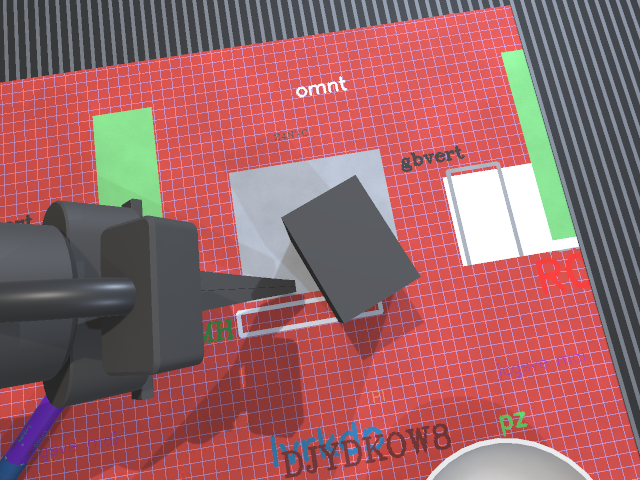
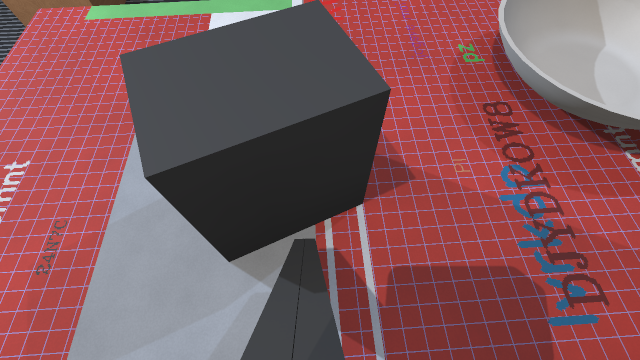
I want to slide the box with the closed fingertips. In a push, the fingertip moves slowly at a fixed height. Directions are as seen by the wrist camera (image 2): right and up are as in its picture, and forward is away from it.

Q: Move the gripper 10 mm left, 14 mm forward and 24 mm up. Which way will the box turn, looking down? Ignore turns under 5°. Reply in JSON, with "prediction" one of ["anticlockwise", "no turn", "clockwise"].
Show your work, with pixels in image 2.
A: The push goes from [305, 253] to [284, 193].
In image 2, it goes mostly up.
The center of mass is at [268, 146]. Projected to the push's height, it's at [274, 169].
The push's line passes through the center of mass.
Pushing up, through the center of mass, slides it with almost no turn.
Answer: {"prediction": "no turn"}

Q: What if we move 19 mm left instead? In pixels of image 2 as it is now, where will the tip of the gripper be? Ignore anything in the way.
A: [259, 253]
